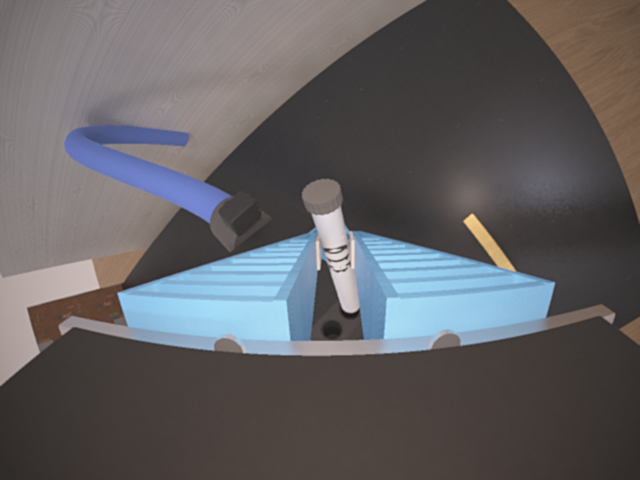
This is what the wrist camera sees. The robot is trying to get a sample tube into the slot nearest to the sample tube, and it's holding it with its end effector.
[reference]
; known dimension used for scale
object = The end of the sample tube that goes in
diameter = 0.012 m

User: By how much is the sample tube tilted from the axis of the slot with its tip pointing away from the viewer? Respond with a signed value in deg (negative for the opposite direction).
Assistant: -6
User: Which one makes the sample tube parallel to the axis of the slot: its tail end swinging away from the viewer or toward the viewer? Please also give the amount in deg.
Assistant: 6 degrees toward
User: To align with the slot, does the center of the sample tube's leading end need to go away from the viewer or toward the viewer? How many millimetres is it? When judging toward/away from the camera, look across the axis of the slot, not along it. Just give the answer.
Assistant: 3.6 mm away
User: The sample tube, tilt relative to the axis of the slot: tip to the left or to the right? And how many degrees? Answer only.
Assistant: 10 degrees right
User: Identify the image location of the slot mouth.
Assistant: (350, 309)
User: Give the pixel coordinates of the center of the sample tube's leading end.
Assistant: (351, 304)
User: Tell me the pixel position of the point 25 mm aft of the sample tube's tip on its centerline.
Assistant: (345, 284)
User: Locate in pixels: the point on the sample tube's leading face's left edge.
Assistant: (342, 304)
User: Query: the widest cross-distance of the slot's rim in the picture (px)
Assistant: 19
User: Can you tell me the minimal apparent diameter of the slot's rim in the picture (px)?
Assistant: 18
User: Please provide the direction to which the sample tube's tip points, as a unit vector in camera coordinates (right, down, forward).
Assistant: [0.21, 0.64, 0.74]
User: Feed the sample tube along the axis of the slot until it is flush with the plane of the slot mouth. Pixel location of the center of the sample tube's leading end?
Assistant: (350, 314)
